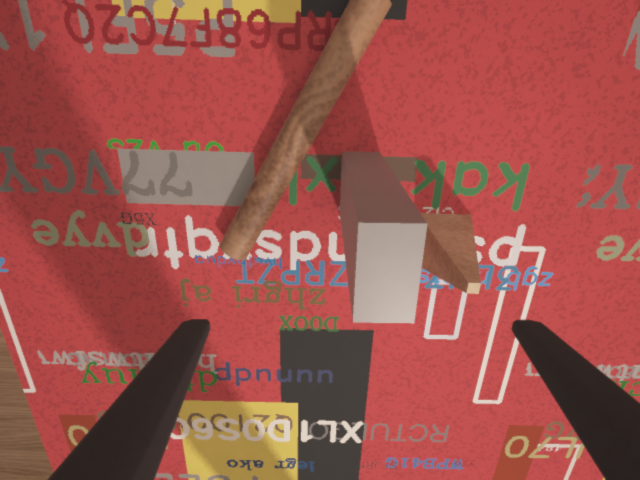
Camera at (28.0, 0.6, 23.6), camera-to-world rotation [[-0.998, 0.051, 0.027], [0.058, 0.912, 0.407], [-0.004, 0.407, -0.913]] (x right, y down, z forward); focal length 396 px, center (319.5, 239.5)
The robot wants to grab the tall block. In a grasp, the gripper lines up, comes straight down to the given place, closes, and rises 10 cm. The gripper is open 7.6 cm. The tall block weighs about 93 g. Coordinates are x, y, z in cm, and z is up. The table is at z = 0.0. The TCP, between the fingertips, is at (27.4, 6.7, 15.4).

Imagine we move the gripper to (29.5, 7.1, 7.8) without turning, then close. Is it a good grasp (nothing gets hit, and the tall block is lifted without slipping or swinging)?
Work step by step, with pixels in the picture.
Open fingertips: (207, 230) and (382, 231)
Their height above the table: 7.8 cm
Way in: a finger hits the tall block at (398, 270).
Answer: No
